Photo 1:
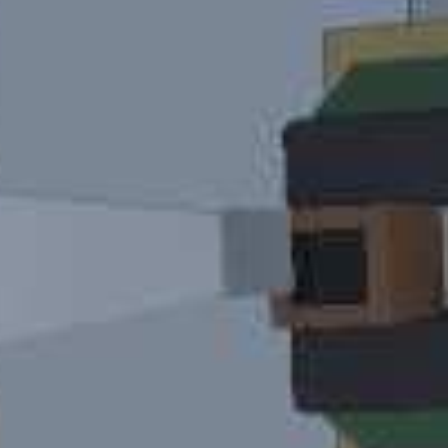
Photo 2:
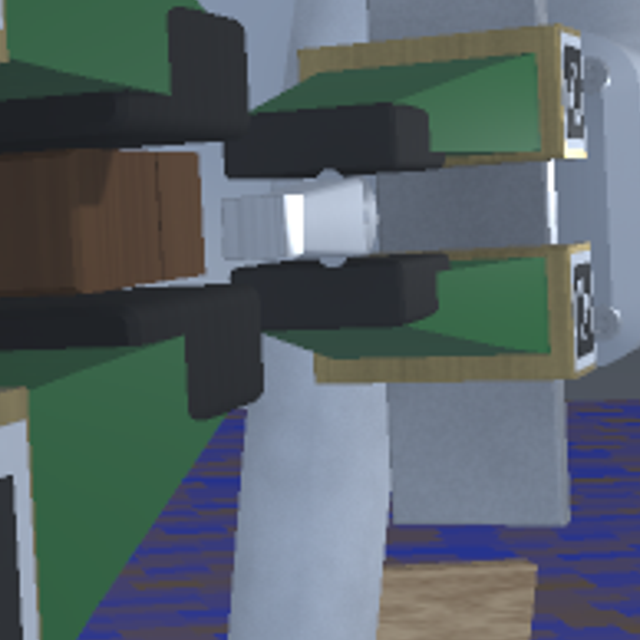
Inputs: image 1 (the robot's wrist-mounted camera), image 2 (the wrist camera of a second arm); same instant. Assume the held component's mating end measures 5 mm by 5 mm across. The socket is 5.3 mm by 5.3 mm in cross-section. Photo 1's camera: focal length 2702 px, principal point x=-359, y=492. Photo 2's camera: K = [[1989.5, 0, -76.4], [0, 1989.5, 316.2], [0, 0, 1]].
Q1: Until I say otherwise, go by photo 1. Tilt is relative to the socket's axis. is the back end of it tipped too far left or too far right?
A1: left
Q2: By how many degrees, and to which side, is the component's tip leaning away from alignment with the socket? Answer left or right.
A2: 7 degrees, right
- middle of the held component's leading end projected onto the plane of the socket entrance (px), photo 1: x=334, y=247
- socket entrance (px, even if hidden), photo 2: x=144, y=217
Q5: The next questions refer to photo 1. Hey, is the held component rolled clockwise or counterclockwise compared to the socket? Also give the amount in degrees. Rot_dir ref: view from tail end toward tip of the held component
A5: 0°
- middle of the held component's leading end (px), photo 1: x=252, y=251
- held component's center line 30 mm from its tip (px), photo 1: x=55, y=263
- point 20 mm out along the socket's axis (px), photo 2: x=226, y=212
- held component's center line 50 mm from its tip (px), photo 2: x=327, y=219
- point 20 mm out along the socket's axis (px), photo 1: x=265, y=272
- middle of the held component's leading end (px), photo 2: x=252, y=227
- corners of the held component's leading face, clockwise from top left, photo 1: x=211, y=212, x=291, y=207, x=294, y=291, x=214, y=295
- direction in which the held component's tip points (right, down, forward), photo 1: [0.53, -0.09, 0.84]
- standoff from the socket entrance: 25.4 mm
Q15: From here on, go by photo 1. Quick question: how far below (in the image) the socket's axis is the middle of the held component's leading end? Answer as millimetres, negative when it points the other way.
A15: -1.4
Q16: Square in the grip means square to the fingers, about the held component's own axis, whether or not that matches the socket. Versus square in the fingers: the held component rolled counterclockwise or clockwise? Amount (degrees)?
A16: 0°
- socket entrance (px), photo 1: x=328, y=267
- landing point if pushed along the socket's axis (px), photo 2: x=152, y=236
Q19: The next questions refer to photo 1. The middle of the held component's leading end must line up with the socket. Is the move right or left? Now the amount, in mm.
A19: left, 0.4 mm
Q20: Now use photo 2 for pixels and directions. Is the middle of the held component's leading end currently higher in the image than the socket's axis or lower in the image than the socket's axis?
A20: lower
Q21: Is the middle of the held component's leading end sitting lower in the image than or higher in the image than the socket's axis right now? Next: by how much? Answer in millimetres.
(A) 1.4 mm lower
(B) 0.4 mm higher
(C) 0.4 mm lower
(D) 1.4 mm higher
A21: A
